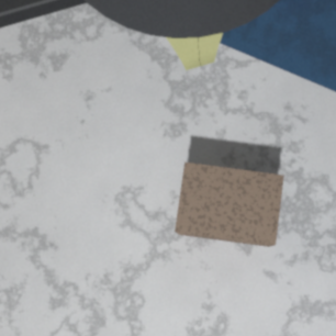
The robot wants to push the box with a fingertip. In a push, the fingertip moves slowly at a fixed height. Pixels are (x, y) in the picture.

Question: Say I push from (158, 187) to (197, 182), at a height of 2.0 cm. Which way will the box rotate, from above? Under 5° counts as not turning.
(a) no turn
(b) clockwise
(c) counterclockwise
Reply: b
